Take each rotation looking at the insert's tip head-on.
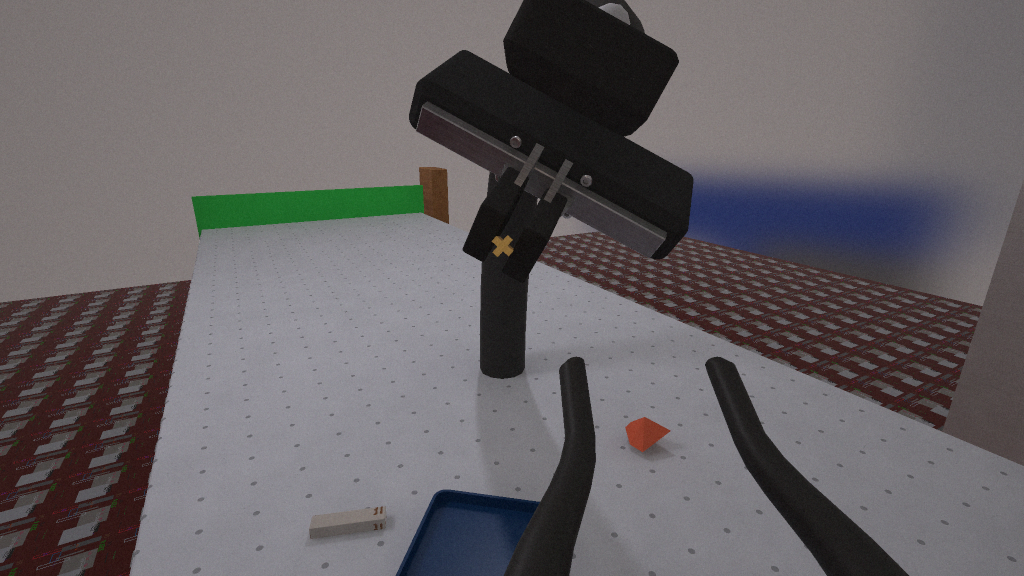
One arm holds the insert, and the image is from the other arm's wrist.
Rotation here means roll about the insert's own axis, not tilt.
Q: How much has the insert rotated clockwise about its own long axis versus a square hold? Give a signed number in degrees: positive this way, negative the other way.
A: 13
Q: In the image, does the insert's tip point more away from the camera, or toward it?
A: Toward
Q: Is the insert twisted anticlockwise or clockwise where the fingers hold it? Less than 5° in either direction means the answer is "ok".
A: Clockwise
